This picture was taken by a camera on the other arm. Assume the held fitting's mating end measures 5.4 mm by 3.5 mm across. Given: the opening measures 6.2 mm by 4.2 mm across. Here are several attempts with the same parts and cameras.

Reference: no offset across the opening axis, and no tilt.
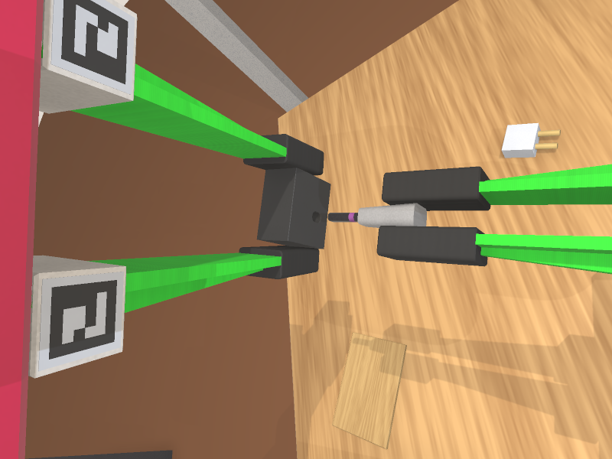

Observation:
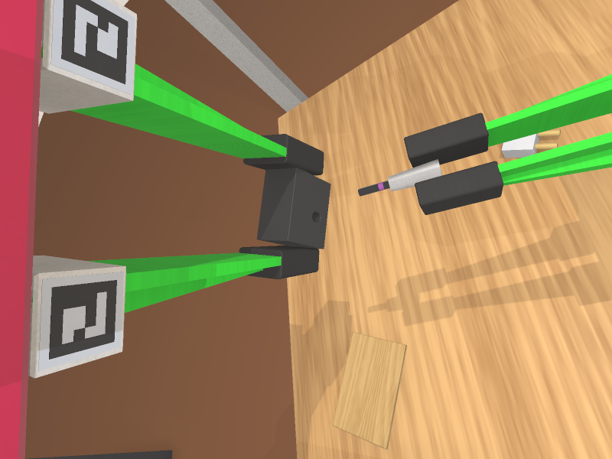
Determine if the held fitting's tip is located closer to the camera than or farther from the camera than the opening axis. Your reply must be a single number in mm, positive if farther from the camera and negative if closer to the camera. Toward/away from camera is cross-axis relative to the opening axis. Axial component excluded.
28.1
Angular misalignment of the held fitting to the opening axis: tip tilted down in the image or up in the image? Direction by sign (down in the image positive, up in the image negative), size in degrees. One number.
14
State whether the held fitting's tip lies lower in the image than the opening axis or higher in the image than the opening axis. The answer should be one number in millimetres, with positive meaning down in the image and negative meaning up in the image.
-10.6
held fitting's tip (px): [359, 192]
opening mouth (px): [316, 217]
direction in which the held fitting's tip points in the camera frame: [-0.90, 0.23, 0.36]
